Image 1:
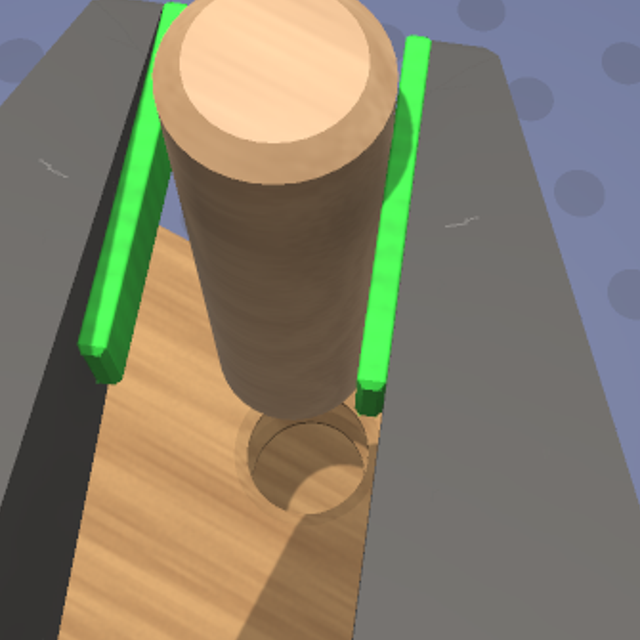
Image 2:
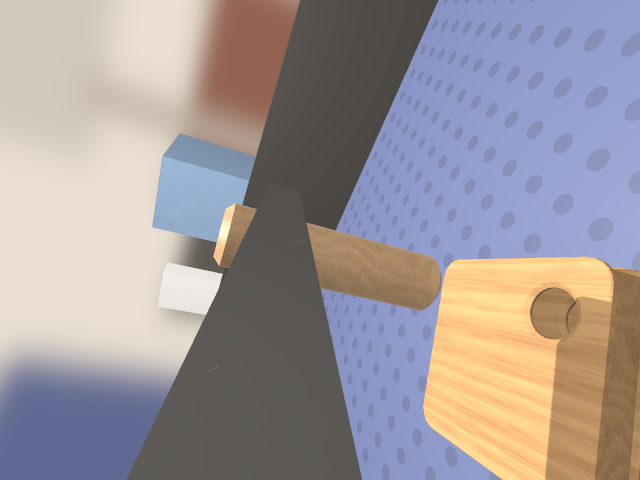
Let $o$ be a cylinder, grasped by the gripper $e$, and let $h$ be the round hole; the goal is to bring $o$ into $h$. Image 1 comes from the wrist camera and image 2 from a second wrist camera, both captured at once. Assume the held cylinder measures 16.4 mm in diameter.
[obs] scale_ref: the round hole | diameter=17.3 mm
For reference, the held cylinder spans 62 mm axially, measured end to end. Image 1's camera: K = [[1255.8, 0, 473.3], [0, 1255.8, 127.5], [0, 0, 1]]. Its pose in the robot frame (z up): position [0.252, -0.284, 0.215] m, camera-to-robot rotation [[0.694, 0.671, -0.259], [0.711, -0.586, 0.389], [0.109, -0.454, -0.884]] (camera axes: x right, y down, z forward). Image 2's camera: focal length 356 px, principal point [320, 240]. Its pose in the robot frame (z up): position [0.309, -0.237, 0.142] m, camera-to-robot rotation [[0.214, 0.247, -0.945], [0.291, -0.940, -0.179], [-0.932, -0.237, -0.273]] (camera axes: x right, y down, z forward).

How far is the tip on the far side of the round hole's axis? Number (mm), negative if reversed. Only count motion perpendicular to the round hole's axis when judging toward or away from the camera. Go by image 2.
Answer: +1
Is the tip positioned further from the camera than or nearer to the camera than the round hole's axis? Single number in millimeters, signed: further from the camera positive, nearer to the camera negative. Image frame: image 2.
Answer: +1
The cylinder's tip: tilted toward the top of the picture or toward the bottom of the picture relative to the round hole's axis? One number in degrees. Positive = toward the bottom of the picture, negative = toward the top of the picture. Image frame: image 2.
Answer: 0
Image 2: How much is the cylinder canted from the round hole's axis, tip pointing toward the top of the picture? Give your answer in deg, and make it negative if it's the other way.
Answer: 0
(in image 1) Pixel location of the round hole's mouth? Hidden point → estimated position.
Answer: [308, 450]
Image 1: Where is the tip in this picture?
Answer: [295, 350]
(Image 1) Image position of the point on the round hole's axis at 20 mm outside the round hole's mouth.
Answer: [307, 415]
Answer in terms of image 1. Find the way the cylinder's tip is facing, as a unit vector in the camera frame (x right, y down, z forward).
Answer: [-0.10, 0.47, 0.88]
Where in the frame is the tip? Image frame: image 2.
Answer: [428, 284]
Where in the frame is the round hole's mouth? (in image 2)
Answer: [549, 312]
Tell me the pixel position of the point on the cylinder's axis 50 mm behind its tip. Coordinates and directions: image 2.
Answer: [265, 244]
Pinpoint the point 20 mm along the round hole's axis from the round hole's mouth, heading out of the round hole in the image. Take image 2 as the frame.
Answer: [502, 300]
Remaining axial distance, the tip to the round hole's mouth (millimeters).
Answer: 47 mm
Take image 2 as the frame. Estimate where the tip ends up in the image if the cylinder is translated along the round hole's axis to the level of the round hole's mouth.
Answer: [546, 312]
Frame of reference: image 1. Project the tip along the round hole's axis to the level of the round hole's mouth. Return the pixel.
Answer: [301, 447]
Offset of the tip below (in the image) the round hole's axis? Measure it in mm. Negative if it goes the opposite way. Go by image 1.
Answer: 0
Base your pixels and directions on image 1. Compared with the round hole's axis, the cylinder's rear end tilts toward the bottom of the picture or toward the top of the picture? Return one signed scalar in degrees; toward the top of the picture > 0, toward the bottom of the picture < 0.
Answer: +1
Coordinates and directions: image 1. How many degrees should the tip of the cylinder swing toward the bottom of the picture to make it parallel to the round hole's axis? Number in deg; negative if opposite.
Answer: -1
